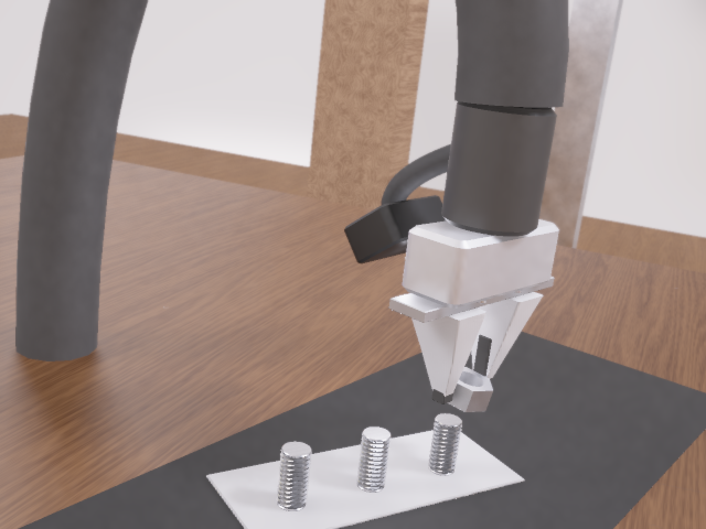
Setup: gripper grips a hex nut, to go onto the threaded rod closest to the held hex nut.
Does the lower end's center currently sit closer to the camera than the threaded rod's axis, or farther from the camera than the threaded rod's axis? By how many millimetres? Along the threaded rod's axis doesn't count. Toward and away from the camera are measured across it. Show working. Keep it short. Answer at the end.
Lower end at [461, 399], threaded rod at [448, 419]
Gap along the axis ≈ 11.5 mm
Pushed straight on, it lands at [459, 417]
Its miss has a component of 3.3 px farther from the camera
Scale that way ≈ 0.78 px/mm
Offset = 3.3 / 0.78 = 4.2 mm
Answer: Farther, 4.2 mm
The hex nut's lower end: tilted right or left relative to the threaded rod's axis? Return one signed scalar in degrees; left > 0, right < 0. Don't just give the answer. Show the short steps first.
Lower end at [461, 399]
10 mm back along its center line: [467, 384]
If it were straight, that would be at [464, 383]
The difference has a component of 3.1 px right
At about 1.8 px/mm, that's 3.1 / 1.8 = 1.7 mm
Its top leans asin(1.7 / 10) = 10° that way, so its lower end points left
Answer: 10
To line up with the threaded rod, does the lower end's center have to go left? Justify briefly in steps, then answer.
Lower end at [461, 399], threaded rod at [448, 419]
Gap along the axis ≈ 11.5 mm
Pushed straight on, it lands at [459, 417]
Its miss has a component of 9.8 px right
Scale that way ≈ 1.78 px/mm
Offset = 9.8 / 1.78 = 5.5 mm
Answer: Yes
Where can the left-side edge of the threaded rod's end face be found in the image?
[436, 417]
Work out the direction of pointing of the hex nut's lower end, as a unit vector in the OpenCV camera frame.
[-0.27, 0.91, 0.32]
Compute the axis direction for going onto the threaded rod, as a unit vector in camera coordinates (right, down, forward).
[-0.11, 0.95, 0.28]
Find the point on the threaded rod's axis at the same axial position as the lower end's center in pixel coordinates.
[451, 401]
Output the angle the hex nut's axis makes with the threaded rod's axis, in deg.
10°
